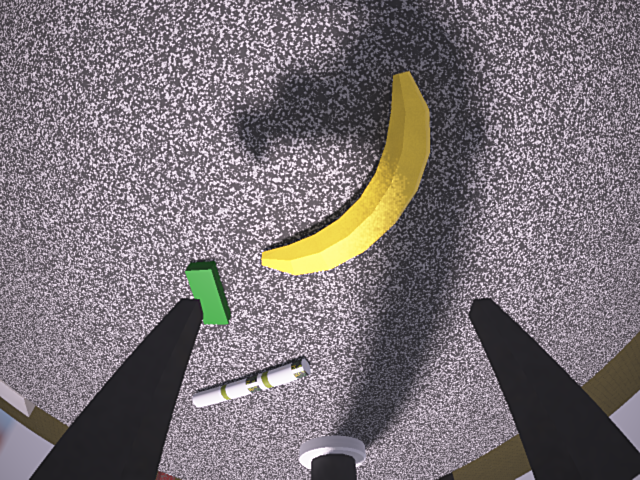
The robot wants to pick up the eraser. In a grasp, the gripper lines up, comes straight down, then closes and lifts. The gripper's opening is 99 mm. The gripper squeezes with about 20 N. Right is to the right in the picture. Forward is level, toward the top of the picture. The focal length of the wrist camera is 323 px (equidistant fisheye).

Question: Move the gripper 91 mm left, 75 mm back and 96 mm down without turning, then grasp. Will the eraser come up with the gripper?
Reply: No.

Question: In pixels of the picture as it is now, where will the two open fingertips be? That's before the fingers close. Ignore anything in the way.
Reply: [148, 297] and [270, 303]

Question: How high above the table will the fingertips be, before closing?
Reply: 16 mm
